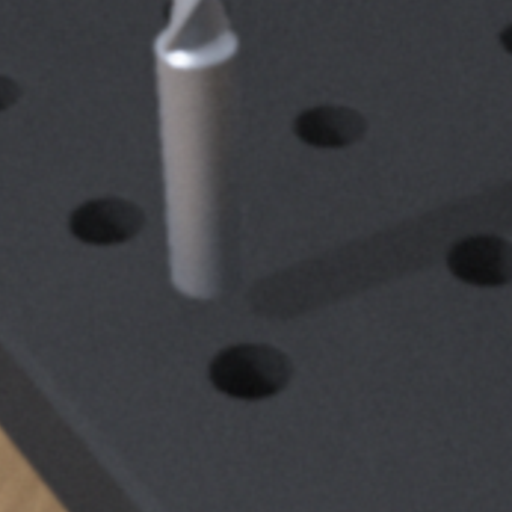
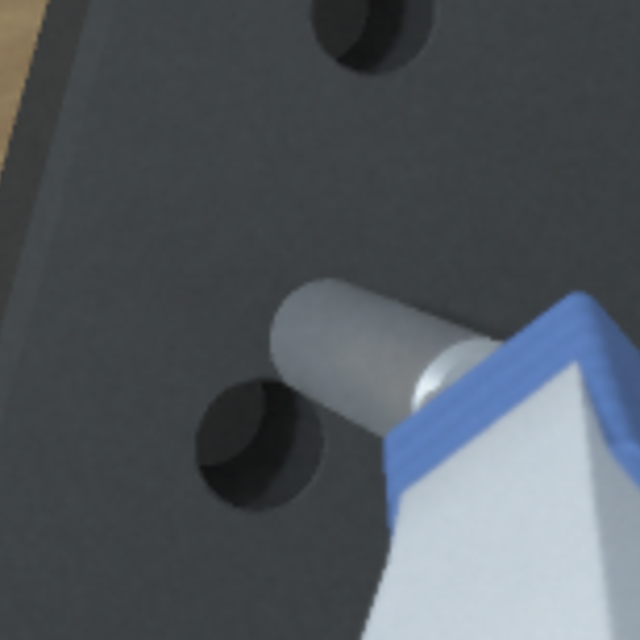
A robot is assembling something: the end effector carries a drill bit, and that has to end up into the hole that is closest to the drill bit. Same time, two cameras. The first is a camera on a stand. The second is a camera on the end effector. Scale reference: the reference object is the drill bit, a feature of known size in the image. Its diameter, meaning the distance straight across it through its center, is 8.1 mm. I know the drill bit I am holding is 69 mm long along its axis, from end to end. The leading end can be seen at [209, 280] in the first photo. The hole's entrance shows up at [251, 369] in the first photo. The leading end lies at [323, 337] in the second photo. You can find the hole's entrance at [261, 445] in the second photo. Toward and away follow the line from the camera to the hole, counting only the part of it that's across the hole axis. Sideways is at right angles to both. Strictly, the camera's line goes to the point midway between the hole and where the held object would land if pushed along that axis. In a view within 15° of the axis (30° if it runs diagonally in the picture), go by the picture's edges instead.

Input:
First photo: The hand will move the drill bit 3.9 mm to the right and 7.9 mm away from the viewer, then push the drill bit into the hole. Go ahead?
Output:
No. That move goes the wrong way. Shift the drill bit 3.9 mm to the right and 7.9 mm toward the viewer. Then push it straight in.
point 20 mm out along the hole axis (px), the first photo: [242, 225]
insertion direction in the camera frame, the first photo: [0.05, 0.74, 0.67]
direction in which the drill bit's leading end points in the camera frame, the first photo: [0.03, 0.75, 0.66]
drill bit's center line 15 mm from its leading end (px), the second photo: [393, 369]
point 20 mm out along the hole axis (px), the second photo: [339, 502]
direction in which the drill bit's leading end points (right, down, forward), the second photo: [-0.32, 0.02, 0.95]
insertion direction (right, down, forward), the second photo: [-0.29, 0.02, 0.96]
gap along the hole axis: 6.3 mm
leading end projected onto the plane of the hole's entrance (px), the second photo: [299, 324]
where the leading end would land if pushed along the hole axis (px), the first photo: [212, 323]
